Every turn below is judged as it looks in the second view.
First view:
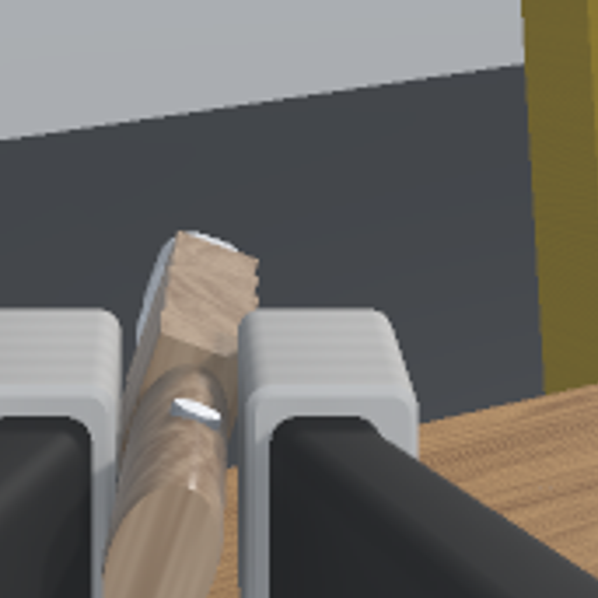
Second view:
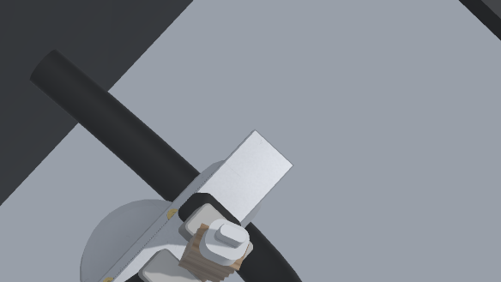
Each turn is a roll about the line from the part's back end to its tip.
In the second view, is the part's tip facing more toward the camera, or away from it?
toward
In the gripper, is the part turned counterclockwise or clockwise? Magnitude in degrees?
counterclockwise, 19 degrees
